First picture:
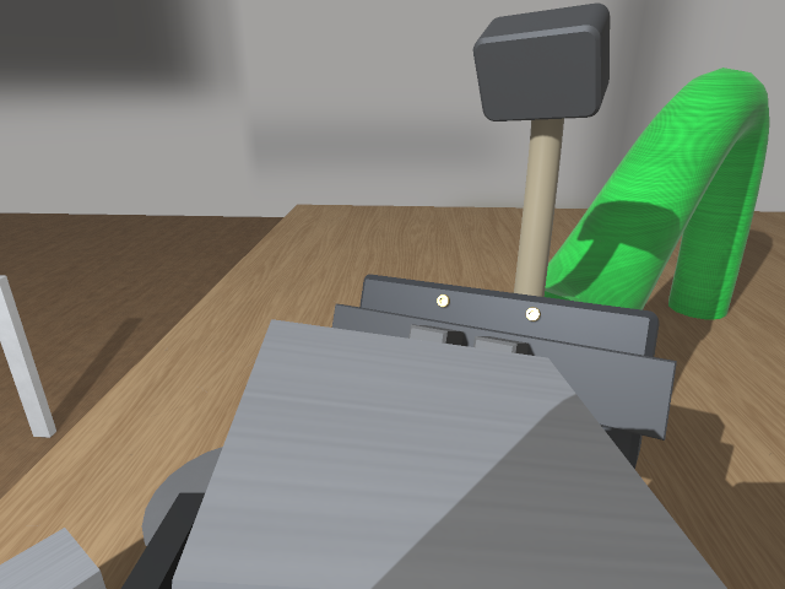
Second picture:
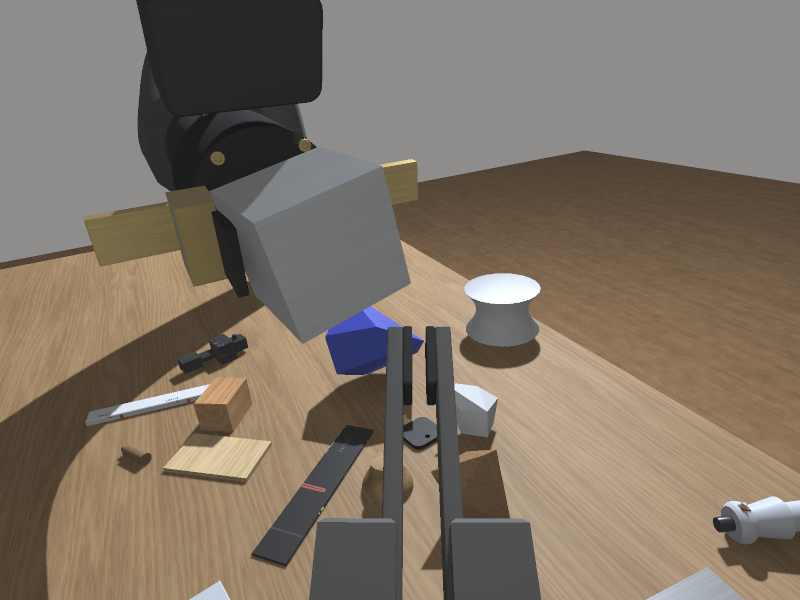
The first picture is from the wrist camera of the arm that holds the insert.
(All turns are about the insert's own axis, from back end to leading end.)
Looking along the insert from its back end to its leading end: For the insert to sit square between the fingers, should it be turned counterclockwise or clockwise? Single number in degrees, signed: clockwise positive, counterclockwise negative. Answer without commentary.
-11
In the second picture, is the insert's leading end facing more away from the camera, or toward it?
toward
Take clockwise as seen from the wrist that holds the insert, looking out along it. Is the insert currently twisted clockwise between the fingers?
yes
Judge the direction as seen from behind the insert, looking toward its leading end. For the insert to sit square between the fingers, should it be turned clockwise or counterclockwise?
counterclockwise
